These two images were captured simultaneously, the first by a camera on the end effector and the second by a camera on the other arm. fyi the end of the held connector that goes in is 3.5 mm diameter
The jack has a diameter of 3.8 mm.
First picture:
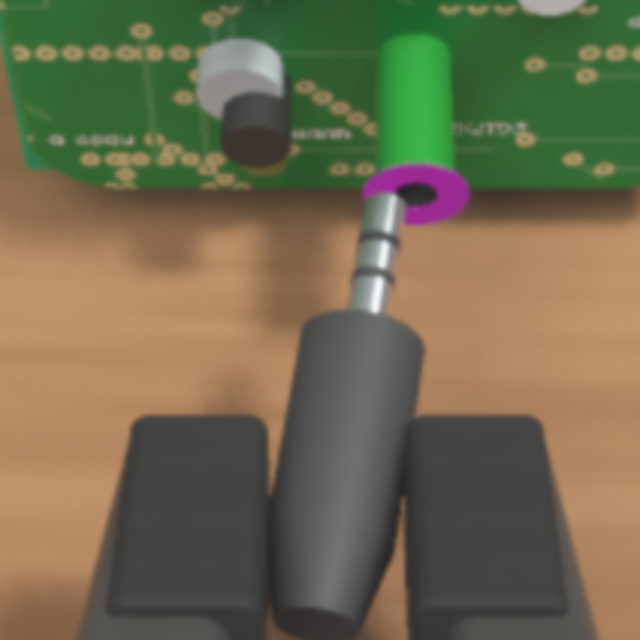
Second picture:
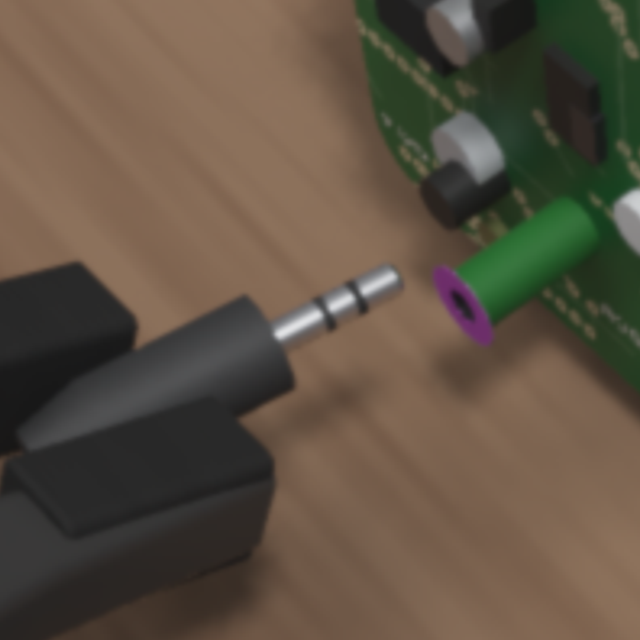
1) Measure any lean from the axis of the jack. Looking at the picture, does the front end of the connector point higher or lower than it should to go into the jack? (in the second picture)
lower
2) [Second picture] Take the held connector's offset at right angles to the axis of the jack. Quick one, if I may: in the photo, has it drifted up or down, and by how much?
Up, 6 mm
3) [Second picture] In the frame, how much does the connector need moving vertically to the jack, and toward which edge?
6 mm, toward the bottom edge
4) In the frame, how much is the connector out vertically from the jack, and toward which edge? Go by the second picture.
6 mm, toward the top edge
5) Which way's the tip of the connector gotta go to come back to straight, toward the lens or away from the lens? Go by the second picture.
Away
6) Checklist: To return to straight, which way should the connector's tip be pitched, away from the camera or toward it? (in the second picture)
The tip should be pitched 5° away from the camera.
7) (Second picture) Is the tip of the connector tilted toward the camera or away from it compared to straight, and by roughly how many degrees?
Toward the camera, 5°
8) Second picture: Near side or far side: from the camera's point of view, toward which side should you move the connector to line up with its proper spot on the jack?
Far side
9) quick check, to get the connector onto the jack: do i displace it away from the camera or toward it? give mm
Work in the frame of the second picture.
away from the camera, 4 mm
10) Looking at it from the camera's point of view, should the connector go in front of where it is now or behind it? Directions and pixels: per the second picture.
behind
